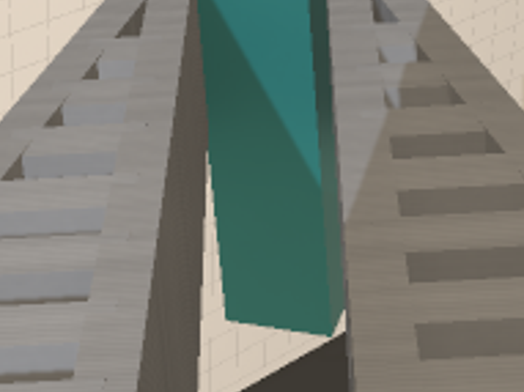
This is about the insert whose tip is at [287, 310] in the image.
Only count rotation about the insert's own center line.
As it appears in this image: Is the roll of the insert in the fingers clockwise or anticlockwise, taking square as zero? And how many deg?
18 degrees clockwise
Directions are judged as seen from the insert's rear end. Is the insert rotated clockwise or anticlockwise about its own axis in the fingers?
Clockwise
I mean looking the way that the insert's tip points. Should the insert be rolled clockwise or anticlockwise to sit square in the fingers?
Anticlockwise
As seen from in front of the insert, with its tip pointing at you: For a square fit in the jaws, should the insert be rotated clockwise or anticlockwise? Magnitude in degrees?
18 degrees clockwise
